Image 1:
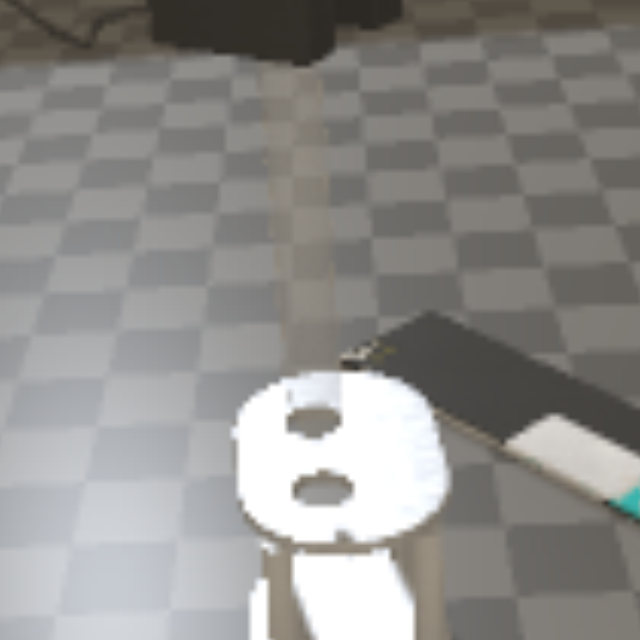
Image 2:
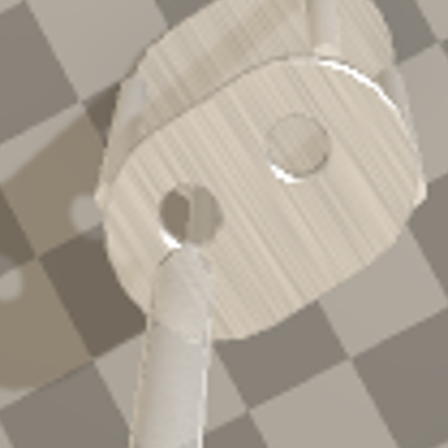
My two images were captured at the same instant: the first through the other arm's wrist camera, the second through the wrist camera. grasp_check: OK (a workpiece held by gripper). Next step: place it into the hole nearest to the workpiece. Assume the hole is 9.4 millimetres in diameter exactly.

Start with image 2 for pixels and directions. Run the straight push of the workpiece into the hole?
Yes. It's lined up and straight, so guide it straight in.
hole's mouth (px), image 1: [322, 489]
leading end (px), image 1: [318, 442]
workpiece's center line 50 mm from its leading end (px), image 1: [295, 152]
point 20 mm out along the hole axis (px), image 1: [314, 382]
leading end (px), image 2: [187, 249]
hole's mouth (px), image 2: [189, 217]
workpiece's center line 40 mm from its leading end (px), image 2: [166, 440]
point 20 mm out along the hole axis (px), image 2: [181, 295]
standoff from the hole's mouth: 0.0089 m
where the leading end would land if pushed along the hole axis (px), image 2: [190, 216]
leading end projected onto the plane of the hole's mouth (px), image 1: [321, 488]
